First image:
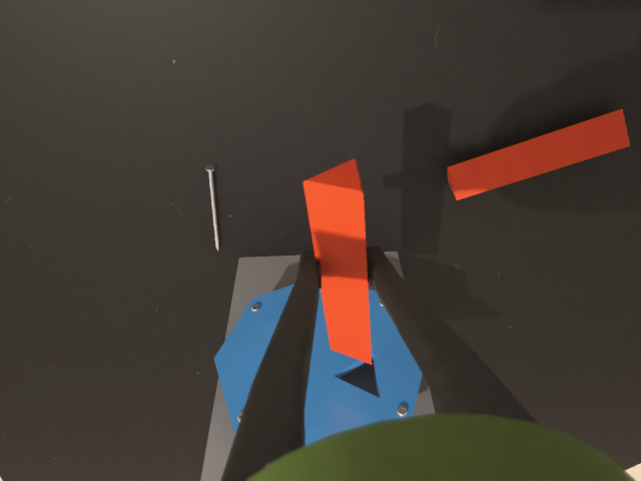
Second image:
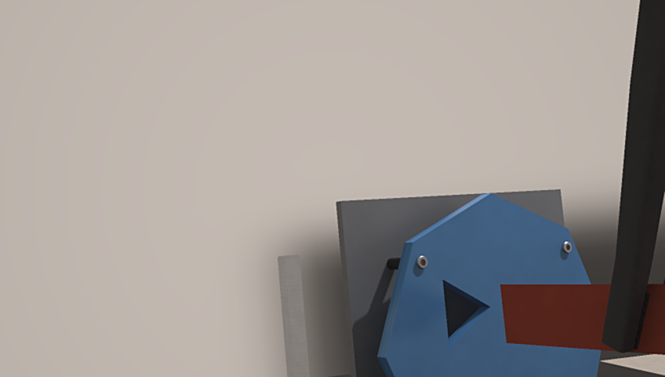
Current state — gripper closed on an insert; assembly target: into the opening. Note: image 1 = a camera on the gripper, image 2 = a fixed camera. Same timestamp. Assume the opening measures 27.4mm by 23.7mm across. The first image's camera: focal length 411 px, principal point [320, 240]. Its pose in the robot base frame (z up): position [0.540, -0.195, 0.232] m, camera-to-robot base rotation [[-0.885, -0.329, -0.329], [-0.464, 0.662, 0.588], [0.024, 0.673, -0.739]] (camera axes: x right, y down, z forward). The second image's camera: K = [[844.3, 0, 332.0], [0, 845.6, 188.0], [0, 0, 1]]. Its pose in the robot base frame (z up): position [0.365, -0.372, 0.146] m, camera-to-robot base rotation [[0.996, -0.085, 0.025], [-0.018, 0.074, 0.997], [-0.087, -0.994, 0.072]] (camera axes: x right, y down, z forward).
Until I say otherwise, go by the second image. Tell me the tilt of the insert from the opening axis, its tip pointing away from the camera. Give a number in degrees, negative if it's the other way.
-5
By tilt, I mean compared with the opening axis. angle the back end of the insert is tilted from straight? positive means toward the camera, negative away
-5°
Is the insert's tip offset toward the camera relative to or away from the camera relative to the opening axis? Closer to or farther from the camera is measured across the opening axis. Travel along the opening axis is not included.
away
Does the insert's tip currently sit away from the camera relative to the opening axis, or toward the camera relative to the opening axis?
away
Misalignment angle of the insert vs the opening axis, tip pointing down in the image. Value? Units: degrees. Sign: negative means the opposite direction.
0
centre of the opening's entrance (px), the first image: [362, 374]
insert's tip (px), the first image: [355, 347]
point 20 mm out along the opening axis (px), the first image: [363, 354]
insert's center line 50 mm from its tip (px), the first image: [349, 279]
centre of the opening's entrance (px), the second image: [461, 311]
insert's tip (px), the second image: [513, 311]
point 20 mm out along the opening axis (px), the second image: [493, 311]
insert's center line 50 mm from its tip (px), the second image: [625, 314]
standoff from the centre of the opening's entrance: 27 mm
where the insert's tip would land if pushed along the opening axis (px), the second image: [468, 310]
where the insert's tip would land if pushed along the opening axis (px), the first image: [354, 374]
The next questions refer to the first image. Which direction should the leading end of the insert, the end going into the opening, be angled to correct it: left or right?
left
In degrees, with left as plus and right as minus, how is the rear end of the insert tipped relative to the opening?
+5°
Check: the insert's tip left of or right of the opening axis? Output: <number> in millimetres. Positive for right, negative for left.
-4
